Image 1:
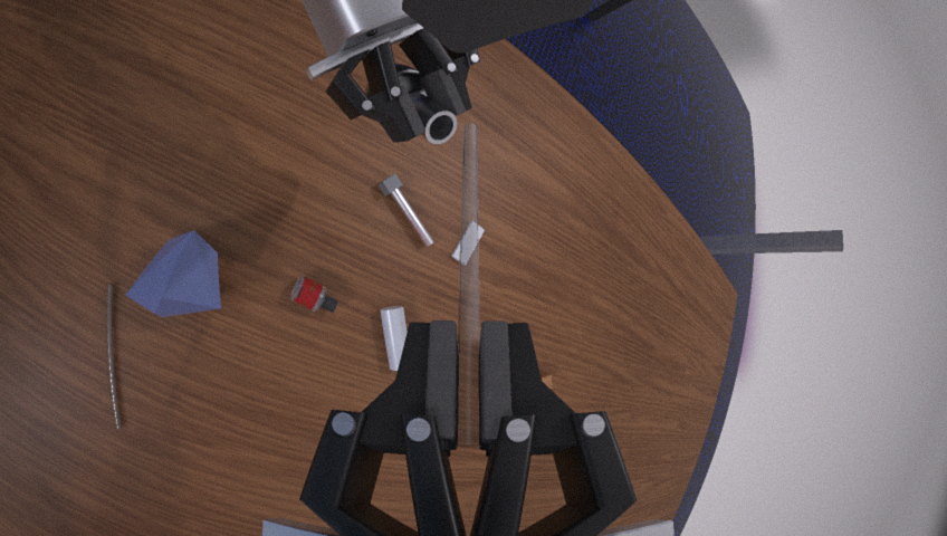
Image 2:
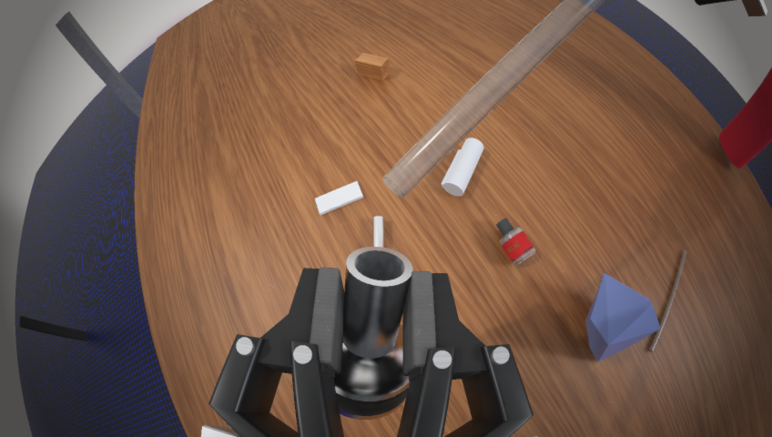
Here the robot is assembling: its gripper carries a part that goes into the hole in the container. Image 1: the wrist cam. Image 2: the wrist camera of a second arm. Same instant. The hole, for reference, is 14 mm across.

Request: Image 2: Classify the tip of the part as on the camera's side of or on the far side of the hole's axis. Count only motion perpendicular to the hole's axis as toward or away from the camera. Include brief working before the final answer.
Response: Image 2: tip at (393, 187), hole at (379, 264)
Image 1: tip at (470, 128), hole at (441, 127)
Let g be the gap along the axis, d the offset away from image 2's camera, and s the offset to the right in image 2
s ≈ 0.4 mm
In image 2 it looks 15.0 mm out along the axis: 0.81 g + 0.58 d = 15.0
In image 1 it looks -7.3 mm across the axis (down is positive): 0.63 d + 0.78 s = -7.3
Solving: g = 27.2 mm, d = -12.1 mm
Final answer: Camera's side
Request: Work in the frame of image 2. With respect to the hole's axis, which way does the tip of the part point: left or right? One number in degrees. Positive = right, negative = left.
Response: -35
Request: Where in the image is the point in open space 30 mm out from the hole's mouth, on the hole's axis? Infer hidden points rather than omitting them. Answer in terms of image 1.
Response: (476, 154)
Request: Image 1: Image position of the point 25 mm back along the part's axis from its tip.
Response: (470, 163)
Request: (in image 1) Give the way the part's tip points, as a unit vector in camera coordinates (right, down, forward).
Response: [0.00, -0.82, 0.58]
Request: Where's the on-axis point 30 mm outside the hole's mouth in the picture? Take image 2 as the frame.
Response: (395, 157)
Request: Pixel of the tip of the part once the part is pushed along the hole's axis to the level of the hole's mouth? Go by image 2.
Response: (377, 293)
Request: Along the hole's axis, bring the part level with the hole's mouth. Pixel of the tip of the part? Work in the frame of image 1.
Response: (438, 107)
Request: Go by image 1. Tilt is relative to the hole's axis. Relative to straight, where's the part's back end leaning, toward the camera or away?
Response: It's leaning toward the camera.
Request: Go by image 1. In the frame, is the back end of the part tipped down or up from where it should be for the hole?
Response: down
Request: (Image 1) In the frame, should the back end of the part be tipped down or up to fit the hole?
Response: up
